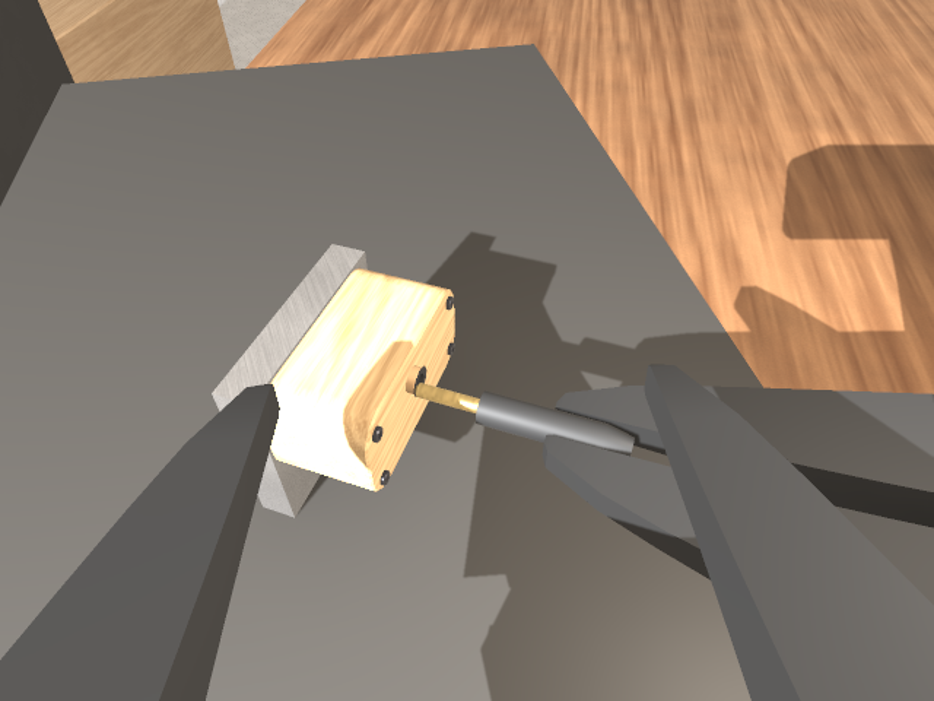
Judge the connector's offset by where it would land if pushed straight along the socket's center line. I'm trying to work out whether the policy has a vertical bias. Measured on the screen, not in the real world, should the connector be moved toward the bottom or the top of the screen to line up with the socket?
Top

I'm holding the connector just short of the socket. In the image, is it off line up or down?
down

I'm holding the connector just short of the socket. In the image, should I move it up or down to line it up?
up
